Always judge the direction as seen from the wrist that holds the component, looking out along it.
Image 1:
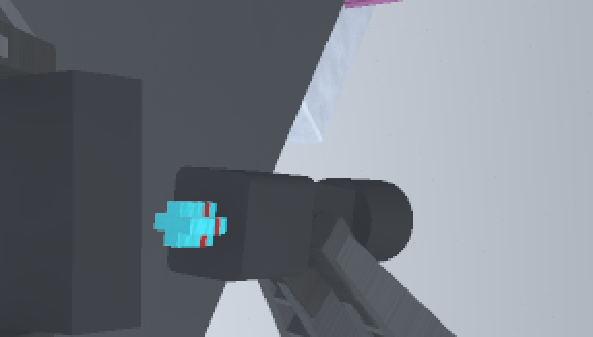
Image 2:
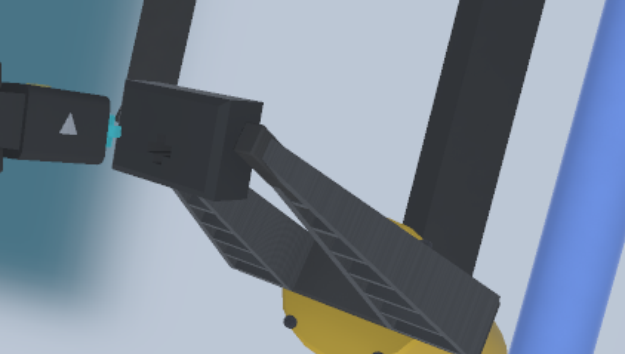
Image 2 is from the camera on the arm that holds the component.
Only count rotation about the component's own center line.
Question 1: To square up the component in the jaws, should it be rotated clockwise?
no
